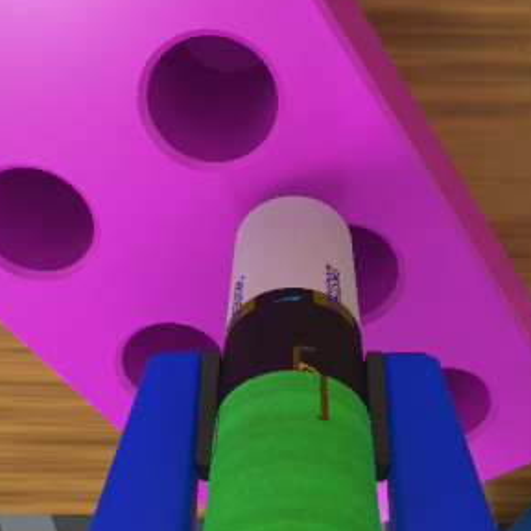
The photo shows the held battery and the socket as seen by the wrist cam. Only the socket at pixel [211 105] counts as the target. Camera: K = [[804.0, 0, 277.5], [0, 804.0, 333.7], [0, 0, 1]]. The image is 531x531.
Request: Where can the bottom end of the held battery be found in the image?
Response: (293, 246)

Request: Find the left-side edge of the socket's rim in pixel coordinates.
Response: (145, 98)

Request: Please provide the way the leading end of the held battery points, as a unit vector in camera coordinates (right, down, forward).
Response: [0.02, -0.62, 0.79]

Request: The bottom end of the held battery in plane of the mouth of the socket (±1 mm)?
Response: No

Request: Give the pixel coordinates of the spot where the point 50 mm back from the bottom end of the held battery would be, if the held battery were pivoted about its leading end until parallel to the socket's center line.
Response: (292, 489)

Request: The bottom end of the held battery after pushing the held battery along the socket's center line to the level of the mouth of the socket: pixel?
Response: (293, 232)

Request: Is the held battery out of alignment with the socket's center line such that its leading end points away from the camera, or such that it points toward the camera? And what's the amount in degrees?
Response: 0°

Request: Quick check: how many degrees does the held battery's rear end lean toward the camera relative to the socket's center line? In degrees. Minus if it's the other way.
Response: 0

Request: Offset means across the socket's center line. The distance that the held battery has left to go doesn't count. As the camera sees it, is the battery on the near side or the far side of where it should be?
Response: the far side

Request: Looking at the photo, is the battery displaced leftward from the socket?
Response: No
